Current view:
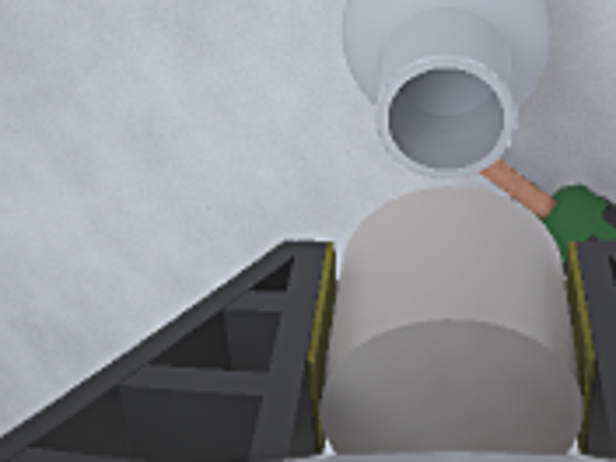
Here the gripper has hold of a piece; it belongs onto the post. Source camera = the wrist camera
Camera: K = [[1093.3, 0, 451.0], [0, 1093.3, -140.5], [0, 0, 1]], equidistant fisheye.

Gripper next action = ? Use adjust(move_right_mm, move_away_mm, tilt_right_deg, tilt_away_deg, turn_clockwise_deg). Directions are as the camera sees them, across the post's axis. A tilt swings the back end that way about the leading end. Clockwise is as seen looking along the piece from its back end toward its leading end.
adjust(-0.8, 0.0, 0, 0, 0)
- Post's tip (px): (445, 120)
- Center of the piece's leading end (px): (451, 277)
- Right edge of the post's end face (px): (514, 120)
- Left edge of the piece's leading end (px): (341, 275)
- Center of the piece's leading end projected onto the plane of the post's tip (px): (451, 120)
